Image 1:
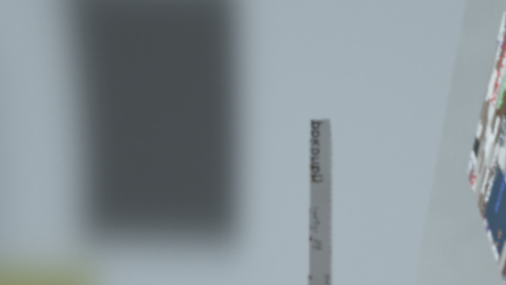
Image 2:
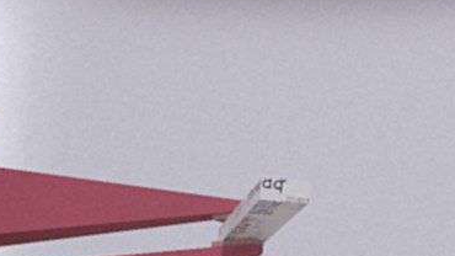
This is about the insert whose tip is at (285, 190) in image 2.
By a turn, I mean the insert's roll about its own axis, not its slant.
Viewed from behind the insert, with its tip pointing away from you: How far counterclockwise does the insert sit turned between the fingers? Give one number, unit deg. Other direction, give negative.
+4
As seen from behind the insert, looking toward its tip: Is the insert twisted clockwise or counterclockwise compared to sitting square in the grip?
Counterclockwise
